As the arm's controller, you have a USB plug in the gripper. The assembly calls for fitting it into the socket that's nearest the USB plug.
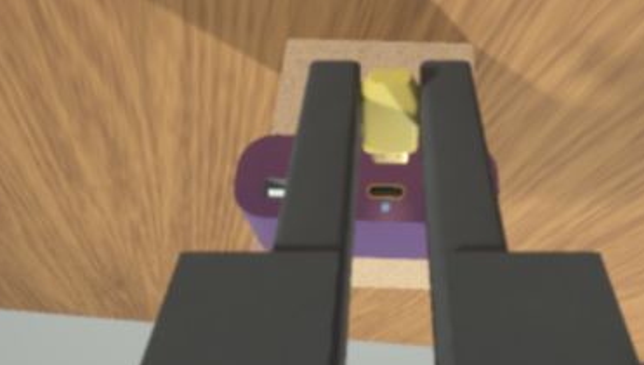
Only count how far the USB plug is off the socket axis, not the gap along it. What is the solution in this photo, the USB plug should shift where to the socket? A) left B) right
A
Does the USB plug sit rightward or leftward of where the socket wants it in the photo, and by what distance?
Rightward, 0.9 mm
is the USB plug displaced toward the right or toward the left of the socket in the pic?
toward the right
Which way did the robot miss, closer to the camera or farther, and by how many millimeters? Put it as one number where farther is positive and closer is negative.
+1.9 mm
